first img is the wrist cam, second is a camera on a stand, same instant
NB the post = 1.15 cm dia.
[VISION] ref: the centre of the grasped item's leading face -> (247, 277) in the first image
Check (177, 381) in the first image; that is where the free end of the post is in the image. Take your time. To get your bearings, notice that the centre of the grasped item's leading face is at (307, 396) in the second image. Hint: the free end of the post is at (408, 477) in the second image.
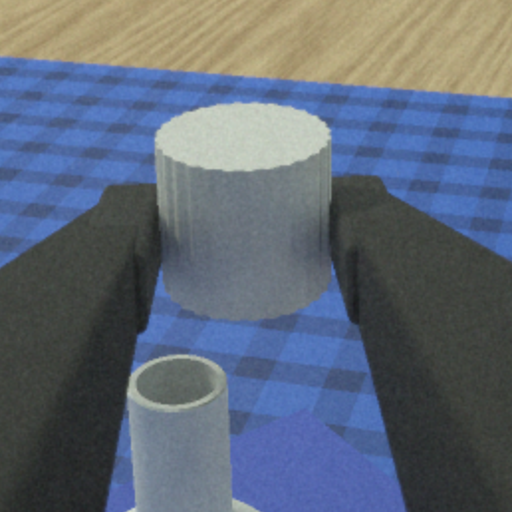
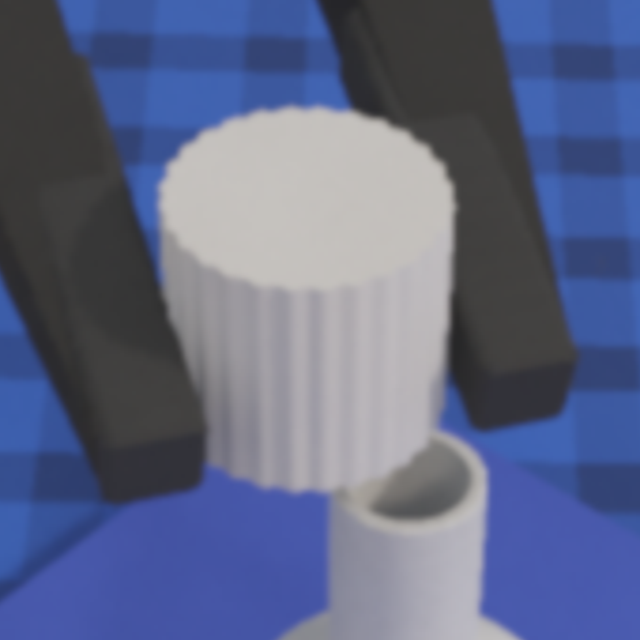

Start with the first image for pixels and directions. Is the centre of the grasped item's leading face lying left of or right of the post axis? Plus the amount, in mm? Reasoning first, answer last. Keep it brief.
Lower end at (247, 277), post at (177, 381)
Gap along the axis ≈ 11.9 mm
Pushed straight on, it lands at (250, 367)
Its miss has a component of 73.6 px right
Scale that way ≈ 8.68 px/mm
Offset = 73.6 / 8.68 = 8.5 mm
Answer: 8.5 mm right

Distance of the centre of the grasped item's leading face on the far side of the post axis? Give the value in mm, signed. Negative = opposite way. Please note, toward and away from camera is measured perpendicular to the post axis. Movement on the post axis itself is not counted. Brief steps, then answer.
The first image: lower end at (247, 277), post at (177, 381)
The second image: lower end at (307, 396), post at (408, 477)
Let g be the gap along the axis, d the offset away from the first image's camera, and s the offset to the right in the first image
s ≈ 8.5 mm
In the first image it looks 10.9 mm out along the axis: 0.84 g + 0.55 d - 0.02 s = 10.9
In the second image it looks 5.3 mm out along the axis: 0.73 g - 0.64 d - 0.25 s = 5.3
Solving: g = 11.9 mm, d = 2.0 mm
Answer: 2.0

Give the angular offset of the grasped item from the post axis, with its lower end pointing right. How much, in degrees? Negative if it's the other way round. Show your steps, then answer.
Lower end at (247, 277)
10 mm back along its center line: (244, 197)
If it were straight, that would be at (244, 197)
The difference has a component of 0.0 px left
At about 9.11 px/mm, that's 0.0 / 9.11 = 0.0 mm
Its upper end leans asin(0.0 / 10) = 0° that way
Answer: 0
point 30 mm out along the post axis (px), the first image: (163, 139)
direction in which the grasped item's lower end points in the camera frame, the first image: [0.01, 0.92, 0.39]
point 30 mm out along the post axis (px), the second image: (419, 145)
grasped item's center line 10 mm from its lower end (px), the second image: (306, 284)
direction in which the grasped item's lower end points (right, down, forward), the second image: [-0.04, 0.67, 0.74]
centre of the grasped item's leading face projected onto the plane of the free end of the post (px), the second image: (307, 519)

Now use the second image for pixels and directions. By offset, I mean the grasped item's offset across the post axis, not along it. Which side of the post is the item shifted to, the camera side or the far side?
The camera side, 4.7 mm.

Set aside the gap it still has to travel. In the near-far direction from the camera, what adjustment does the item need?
Move it farther from the camera.
